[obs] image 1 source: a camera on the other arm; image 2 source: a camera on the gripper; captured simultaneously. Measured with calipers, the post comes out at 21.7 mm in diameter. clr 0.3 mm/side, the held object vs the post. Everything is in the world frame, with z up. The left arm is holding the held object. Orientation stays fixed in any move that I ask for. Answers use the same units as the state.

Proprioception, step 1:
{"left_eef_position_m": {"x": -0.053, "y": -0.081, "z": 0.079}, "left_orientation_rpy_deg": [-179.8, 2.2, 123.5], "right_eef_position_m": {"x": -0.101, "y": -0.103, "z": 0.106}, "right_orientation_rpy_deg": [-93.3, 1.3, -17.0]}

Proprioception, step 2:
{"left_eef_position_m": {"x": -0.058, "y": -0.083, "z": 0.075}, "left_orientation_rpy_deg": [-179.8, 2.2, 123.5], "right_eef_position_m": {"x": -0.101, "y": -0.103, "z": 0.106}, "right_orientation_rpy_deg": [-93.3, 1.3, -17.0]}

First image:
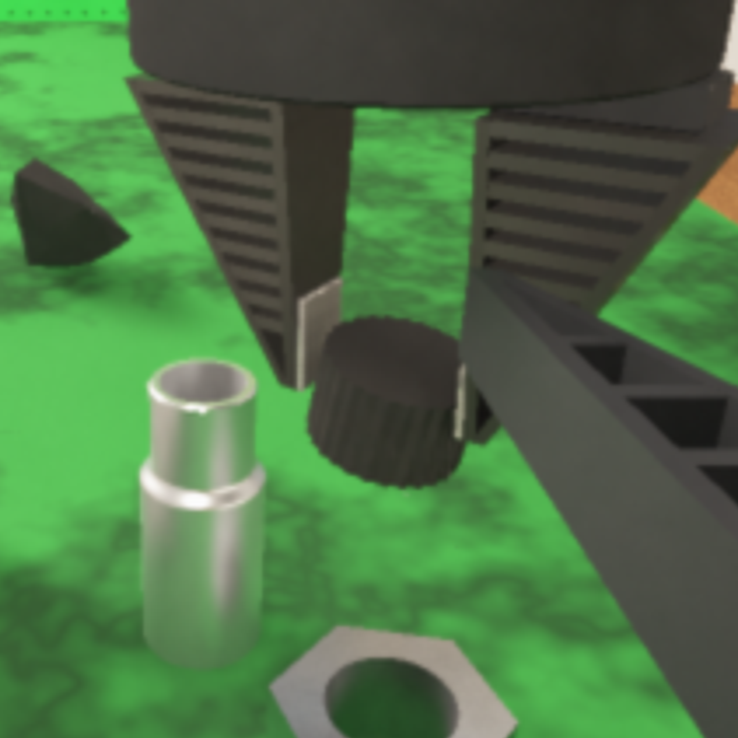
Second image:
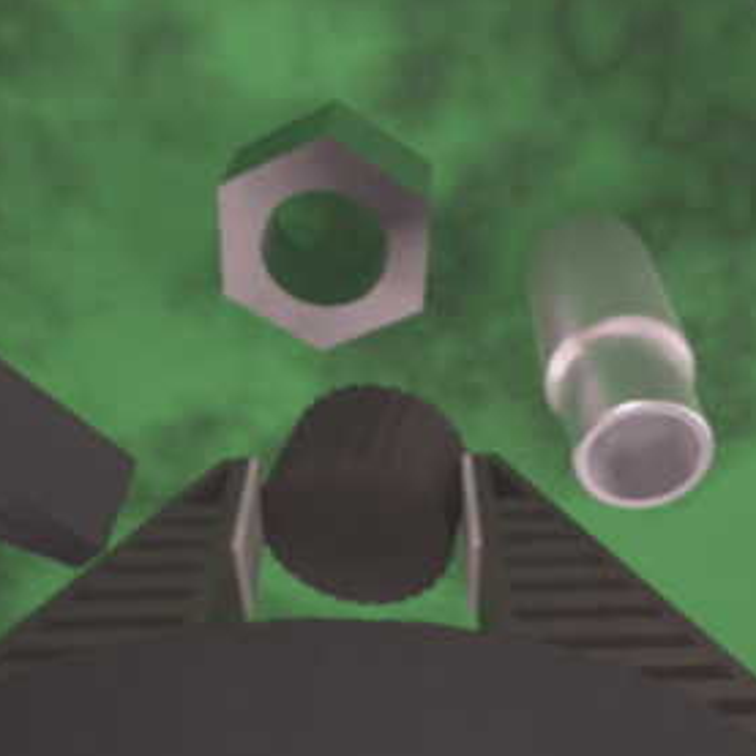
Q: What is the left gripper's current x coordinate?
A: -0.058 m
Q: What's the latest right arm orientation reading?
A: [-93.3, 1.3, -17.0]
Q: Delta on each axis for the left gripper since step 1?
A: {"x": -0.005, "y": -0.002, "z": -0.004}
